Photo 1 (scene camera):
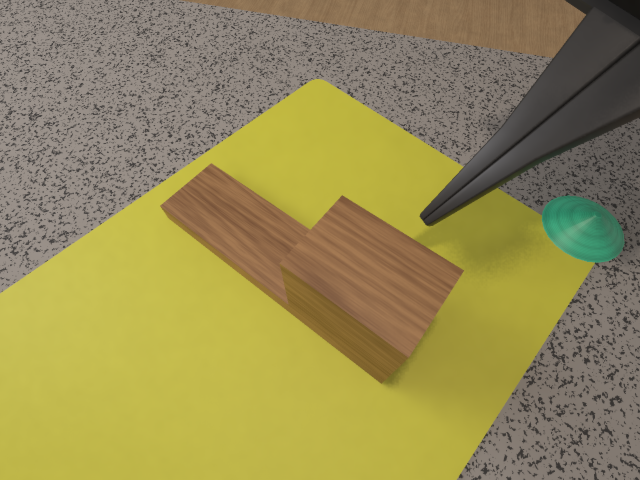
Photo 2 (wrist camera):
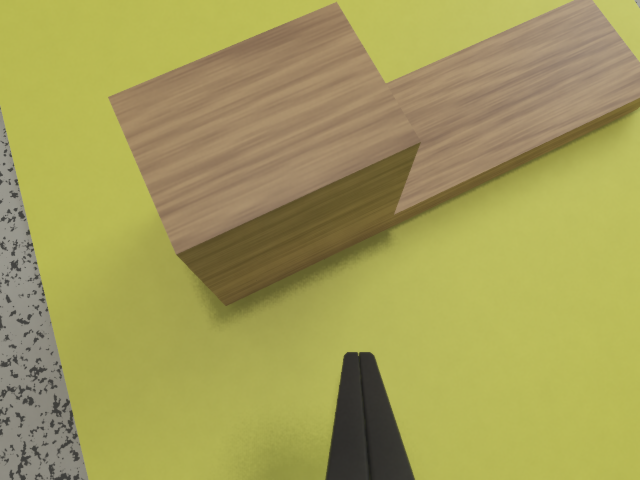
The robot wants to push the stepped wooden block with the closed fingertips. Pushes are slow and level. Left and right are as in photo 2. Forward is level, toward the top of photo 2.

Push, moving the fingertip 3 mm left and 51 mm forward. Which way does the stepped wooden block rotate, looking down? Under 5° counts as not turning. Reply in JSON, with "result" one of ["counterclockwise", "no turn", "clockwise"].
{"result": "no turn"}

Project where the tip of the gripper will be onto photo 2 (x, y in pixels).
(344, 188)

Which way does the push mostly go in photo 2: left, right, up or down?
up

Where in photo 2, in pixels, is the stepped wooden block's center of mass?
(340, 154)

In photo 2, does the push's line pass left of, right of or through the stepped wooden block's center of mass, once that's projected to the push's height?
Through it

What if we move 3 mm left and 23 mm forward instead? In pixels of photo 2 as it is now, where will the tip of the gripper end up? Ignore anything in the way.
(347, 276)

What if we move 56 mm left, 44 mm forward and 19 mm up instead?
(149, 186)

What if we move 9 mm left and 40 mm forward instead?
(326, 223)

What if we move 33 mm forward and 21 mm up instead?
(360, 222)

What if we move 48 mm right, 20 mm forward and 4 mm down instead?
(519, 290)

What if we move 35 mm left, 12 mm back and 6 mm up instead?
(225, 402)
